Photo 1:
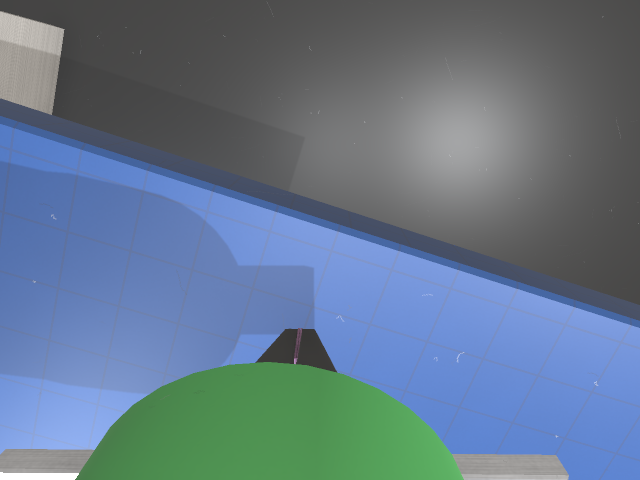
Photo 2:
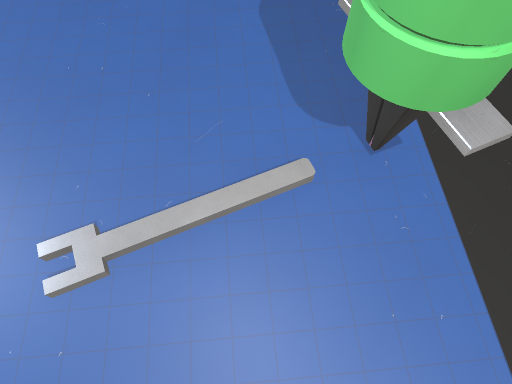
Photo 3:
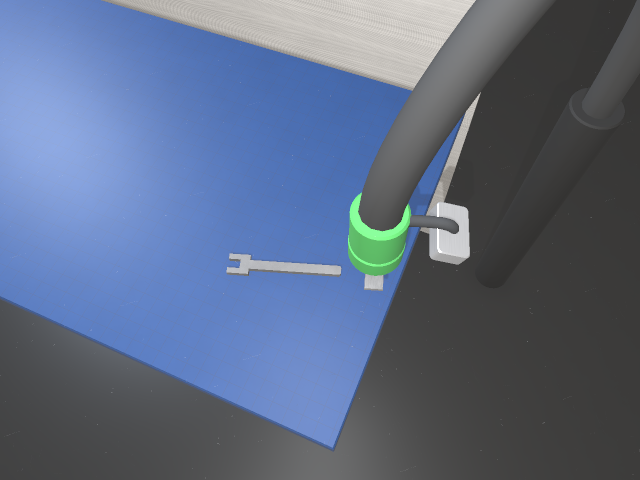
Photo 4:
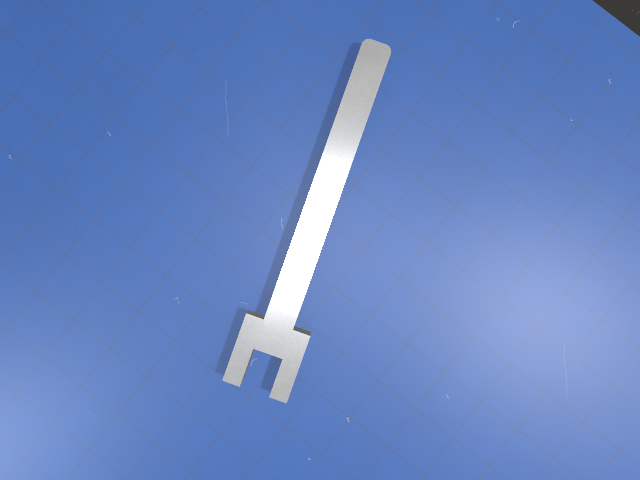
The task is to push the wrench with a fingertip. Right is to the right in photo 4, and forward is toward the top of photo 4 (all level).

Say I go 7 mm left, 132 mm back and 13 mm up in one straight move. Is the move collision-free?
Yes.
